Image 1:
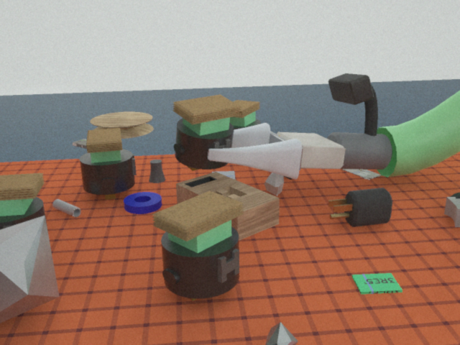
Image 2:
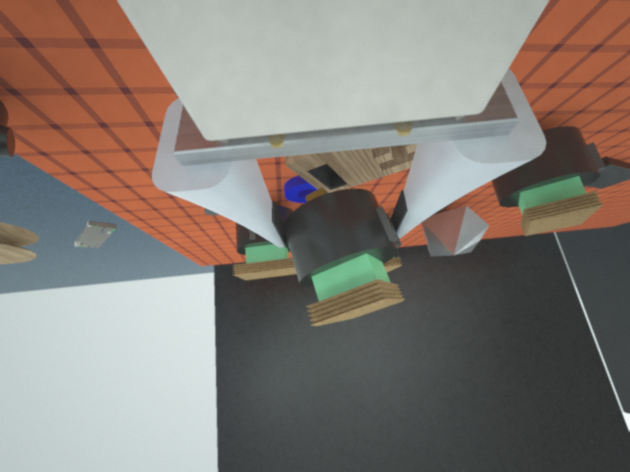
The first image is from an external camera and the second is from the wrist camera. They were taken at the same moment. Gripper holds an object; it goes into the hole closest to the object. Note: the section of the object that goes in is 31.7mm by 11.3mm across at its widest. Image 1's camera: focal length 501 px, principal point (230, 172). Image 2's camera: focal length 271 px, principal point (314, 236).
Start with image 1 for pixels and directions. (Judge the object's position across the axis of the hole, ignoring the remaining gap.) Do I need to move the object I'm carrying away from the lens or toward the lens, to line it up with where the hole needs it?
I need to move it toward the lens.

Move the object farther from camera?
No

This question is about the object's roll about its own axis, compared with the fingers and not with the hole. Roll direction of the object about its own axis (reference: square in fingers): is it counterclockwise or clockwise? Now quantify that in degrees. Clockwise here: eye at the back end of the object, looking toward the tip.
Counterclockwise, 22 degrees

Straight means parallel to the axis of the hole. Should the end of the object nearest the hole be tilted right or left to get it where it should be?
right

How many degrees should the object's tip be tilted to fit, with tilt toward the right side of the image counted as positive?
7°

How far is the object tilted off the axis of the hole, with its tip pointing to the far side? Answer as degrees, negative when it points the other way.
+9
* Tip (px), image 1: (201, 165)
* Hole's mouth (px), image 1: (200, 181)
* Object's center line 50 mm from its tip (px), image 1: (206, 122)
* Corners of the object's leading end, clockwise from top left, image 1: (186, 166), (210, 160), (216, 164), (192, 171)
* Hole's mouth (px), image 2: (328, 178)
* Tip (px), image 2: (324, 200)
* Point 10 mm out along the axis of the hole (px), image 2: (331, 192)
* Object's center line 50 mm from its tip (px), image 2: (352, 277)
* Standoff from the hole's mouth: 16 mm
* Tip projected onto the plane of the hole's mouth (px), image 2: (321, 177)
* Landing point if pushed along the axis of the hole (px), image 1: (202, 179)

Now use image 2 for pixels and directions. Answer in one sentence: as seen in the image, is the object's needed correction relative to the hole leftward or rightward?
Its needed correction is rightward.

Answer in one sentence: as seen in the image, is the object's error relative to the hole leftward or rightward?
Its error is leftward.
